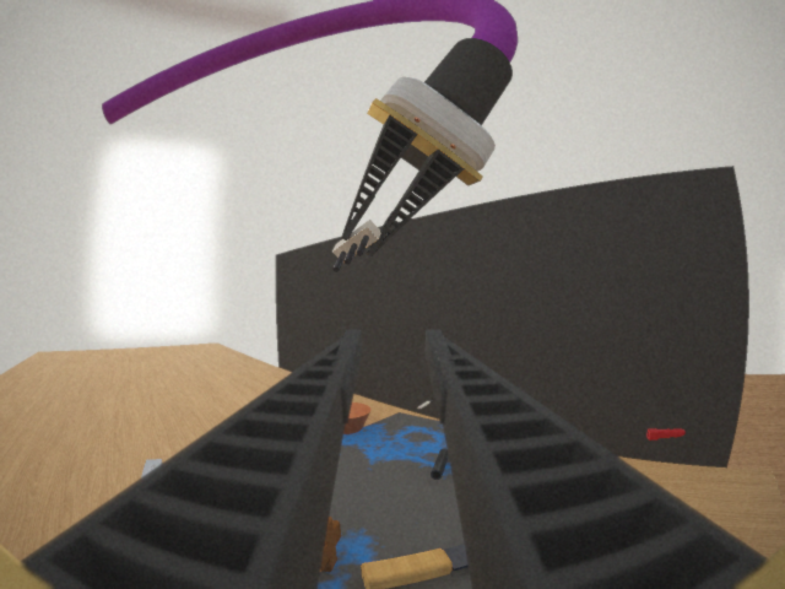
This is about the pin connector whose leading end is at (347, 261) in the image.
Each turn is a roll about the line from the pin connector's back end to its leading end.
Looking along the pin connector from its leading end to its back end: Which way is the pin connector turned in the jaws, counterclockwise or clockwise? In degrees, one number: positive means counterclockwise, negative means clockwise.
-15
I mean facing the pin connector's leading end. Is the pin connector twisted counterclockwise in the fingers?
No
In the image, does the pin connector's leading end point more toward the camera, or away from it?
Toward
